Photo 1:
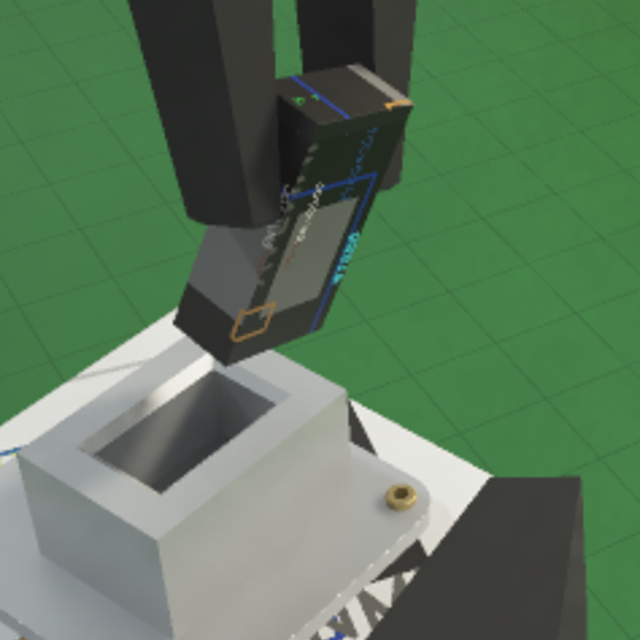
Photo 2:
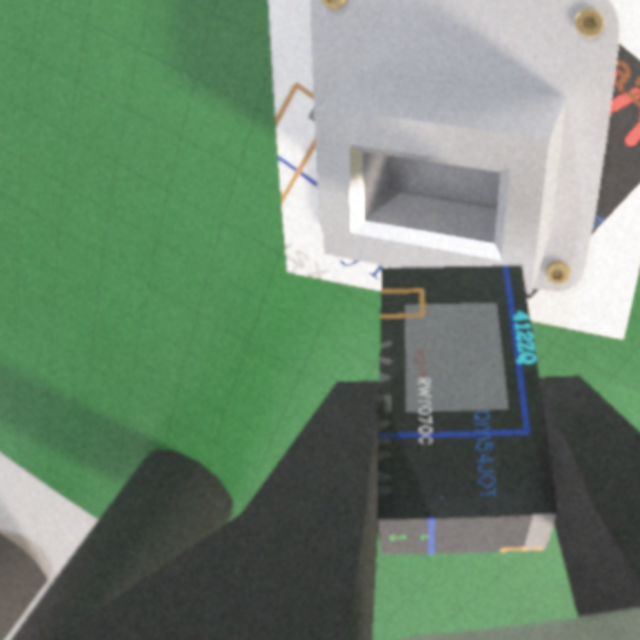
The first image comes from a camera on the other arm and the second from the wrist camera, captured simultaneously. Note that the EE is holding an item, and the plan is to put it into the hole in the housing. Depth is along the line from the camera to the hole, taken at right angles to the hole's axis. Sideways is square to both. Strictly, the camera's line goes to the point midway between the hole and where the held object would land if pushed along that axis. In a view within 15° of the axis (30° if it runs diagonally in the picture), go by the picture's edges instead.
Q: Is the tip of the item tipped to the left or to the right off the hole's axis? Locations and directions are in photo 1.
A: left

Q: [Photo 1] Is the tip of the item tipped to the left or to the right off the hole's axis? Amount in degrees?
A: left, 22 deg

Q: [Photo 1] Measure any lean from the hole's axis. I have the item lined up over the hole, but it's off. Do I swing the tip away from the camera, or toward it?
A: Away from the camera.

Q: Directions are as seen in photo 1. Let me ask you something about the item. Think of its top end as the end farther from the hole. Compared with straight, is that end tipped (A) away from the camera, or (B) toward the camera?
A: A

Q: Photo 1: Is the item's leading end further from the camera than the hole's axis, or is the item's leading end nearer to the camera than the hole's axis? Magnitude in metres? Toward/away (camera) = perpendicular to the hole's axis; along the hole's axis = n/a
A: further, 0.0013 m

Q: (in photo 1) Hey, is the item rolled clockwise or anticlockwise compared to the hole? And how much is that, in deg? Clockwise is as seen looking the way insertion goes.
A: 0 deg

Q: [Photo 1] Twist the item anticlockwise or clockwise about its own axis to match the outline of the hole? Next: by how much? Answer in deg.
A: 0 deg
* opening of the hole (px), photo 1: [186, 420]
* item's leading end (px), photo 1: [248, 327]
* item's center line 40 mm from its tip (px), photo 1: [335, 102]
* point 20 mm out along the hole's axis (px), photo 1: [171, 320]
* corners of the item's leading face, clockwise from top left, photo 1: [171, 324], [270, 290], [321, 329], [225, 368]
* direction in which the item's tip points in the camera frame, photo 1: [-0.42, 0.79, 0.44]
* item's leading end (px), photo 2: [451, 290]
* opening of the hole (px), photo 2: [425, 202]
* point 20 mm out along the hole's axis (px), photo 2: [387, 260]
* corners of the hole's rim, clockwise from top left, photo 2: [358, 155], [498, 176], [492, 249], [360, 225]
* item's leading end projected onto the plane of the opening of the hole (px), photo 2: [474, 241]
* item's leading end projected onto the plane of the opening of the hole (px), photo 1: [257, 404]

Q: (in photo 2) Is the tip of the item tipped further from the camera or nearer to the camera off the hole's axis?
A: nearer

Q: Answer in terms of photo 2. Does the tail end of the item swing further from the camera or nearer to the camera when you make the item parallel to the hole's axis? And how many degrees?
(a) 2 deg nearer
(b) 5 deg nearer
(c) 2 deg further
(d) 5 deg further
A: b

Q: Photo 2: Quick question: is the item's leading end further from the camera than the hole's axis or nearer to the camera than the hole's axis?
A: further

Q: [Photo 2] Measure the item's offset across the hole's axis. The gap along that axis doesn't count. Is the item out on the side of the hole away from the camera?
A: Yes
